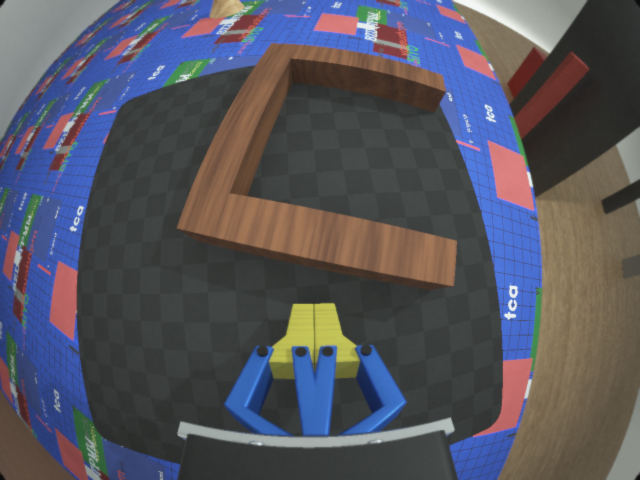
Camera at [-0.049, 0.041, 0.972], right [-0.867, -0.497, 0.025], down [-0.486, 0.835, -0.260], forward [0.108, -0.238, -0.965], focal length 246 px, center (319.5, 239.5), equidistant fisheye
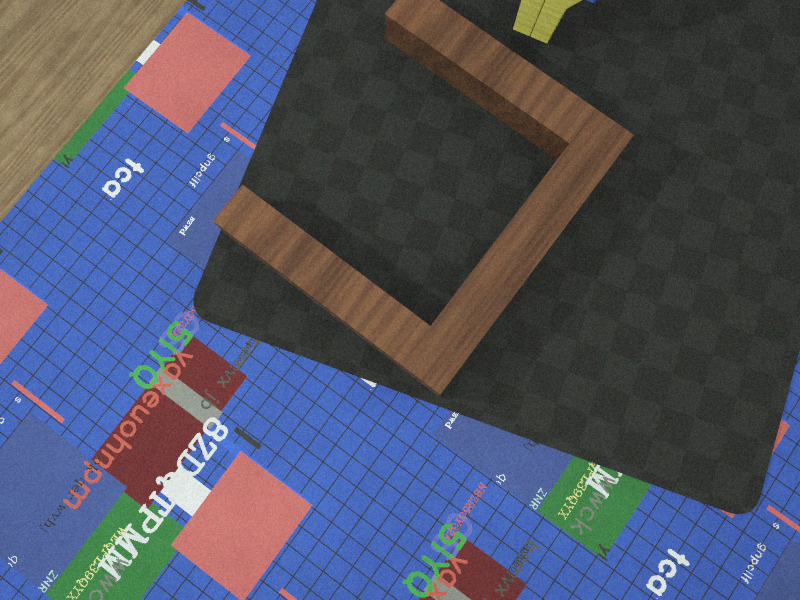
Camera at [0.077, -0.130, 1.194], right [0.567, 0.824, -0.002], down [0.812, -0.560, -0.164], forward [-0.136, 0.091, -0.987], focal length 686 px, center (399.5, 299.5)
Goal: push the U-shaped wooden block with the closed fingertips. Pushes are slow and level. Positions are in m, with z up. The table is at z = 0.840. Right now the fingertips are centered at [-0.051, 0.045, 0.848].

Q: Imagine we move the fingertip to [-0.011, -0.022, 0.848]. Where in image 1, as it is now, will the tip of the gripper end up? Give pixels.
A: [312, 172]

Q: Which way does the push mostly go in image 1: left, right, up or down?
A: up

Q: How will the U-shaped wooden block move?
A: It slides along with almost no turn.

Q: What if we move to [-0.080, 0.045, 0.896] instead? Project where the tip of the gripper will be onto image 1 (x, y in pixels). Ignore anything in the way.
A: [393, 360]
